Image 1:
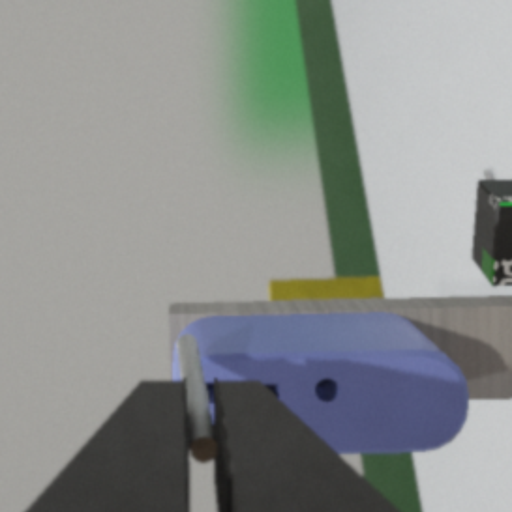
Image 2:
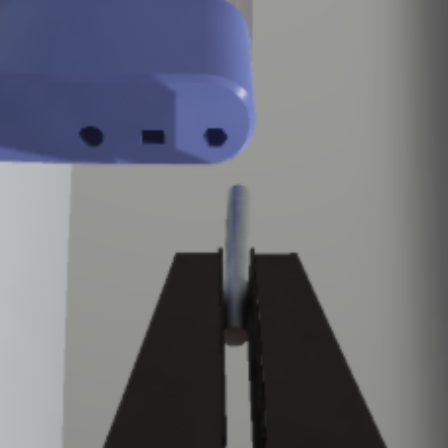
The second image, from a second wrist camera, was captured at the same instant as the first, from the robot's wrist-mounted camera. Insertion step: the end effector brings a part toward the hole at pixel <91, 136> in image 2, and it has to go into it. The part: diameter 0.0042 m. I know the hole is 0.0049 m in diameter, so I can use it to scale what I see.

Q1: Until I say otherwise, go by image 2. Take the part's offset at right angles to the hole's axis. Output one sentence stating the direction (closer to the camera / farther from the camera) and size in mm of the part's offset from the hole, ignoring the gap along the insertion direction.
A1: The part is 8.8 mm farther from the camera.
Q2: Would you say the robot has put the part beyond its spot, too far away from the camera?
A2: Yes
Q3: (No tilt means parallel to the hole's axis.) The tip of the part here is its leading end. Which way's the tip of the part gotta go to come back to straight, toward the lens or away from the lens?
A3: Toward
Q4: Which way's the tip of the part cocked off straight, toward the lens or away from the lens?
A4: Away
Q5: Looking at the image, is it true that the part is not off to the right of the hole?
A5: No
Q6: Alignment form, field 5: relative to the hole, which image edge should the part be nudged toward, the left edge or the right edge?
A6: Left edge
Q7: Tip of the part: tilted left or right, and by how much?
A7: Right by 3°
